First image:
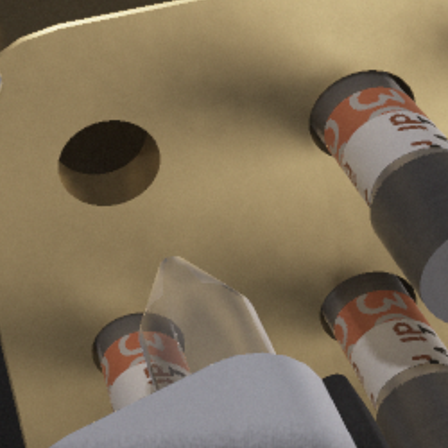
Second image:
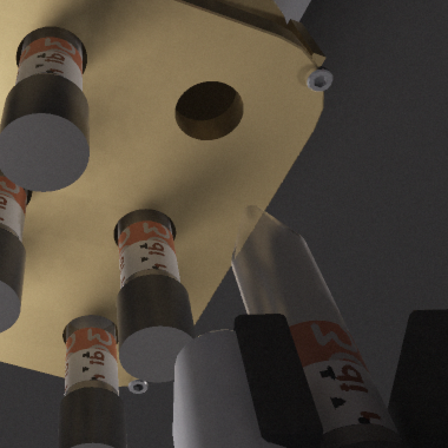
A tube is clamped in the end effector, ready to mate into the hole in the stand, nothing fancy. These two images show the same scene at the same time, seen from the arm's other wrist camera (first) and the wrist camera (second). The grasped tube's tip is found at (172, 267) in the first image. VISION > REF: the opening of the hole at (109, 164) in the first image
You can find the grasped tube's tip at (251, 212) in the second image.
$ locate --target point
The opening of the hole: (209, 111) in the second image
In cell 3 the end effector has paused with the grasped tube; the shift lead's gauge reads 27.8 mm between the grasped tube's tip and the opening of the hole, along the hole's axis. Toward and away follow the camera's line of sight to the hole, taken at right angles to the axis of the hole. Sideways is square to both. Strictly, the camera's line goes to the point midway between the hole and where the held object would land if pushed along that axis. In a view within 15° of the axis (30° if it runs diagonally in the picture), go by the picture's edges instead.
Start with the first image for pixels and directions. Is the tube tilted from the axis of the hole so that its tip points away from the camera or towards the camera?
away
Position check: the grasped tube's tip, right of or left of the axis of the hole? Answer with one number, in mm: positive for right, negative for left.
2.9
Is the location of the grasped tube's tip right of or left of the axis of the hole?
right
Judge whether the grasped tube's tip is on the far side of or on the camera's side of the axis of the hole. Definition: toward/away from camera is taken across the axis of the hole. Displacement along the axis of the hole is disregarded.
camera's side
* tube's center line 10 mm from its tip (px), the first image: (195, 325)
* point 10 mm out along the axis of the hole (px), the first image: (124, 206)
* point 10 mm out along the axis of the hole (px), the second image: (217, 138)
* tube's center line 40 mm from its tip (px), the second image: (339, 429)
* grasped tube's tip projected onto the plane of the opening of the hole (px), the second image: (222, 126)
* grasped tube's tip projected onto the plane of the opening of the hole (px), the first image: (121, 136)
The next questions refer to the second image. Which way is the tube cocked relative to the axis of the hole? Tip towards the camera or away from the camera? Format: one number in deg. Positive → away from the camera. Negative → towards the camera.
-1.5
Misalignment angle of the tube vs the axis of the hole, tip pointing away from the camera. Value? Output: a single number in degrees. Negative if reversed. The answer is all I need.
-1.5
